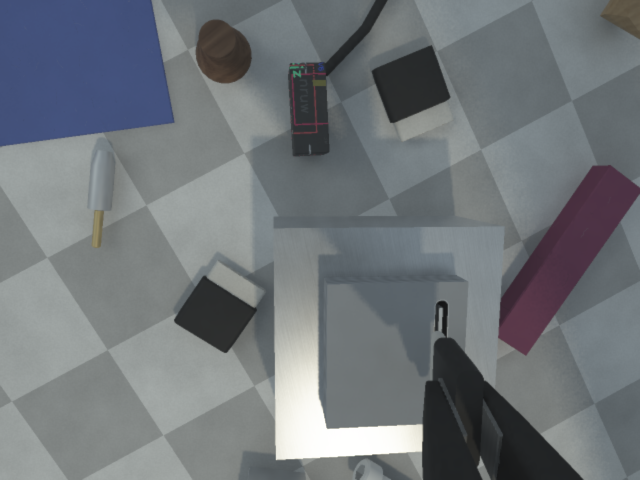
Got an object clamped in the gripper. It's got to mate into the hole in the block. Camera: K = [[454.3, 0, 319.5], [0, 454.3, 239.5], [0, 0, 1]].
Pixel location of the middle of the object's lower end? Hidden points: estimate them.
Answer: [436, 368]
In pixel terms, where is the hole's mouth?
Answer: [440, 337]
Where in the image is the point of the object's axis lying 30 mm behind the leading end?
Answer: [461, 410]
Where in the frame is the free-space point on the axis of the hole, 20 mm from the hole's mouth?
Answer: [461, 357]
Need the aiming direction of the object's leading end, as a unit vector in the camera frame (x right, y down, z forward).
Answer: [0.00, -0.14, 0.99]
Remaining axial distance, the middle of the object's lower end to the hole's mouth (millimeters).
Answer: 9 mm
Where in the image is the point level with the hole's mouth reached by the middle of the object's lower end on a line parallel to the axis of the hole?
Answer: [427, 358]
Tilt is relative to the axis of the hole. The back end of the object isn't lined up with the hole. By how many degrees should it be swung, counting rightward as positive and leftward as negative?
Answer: +6°
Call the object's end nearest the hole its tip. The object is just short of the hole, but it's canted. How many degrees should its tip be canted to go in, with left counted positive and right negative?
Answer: +6°
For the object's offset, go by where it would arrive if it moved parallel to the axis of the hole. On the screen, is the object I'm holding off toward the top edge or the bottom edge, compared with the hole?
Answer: bottom
